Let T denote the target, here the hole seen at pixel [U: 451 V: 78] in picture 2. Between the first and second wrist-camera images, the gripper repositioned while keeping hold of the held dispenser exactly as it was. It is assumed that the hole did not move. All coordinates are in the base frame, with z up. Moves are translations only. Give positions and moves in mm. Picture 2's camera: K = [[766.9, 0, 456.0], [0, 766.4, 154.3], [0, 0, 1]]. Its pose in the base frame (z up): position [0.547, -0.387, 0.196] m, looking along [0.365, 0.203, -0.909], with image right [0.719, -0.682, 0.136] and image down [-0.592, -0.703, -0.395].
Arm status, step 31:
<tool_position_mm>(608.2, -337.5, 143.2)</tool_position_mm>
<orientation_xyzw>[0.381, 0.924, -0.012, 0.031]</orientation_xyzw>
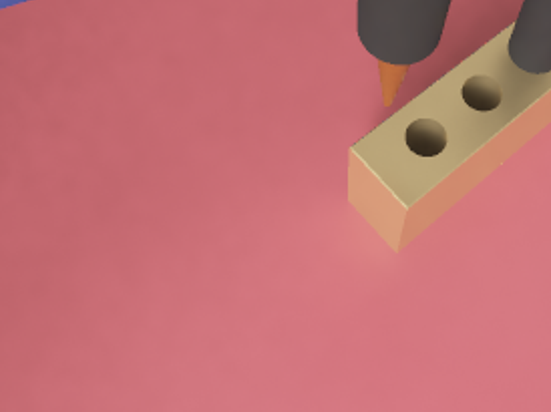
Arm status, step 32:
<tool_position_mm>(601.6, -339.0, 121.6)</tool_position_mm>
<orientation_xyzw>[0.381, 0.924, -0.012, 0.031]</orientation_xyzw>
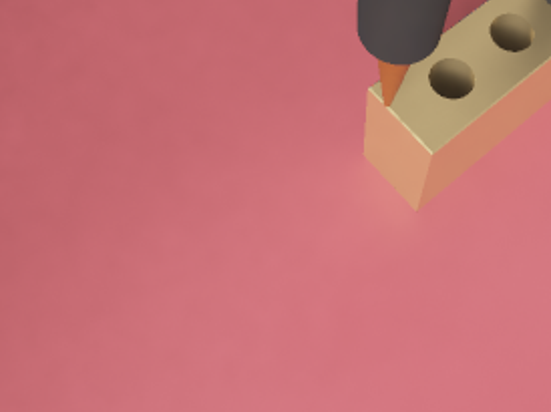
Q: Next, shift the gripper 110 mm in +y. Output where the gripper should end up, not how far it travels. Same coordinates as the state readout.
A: (601.6, -229.0, 121.6)
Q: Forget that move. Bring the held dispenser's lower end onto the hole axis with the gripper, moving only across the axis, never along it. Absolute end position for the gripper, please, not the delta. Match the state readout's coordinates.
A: (618.3, -343.0, 121.6)
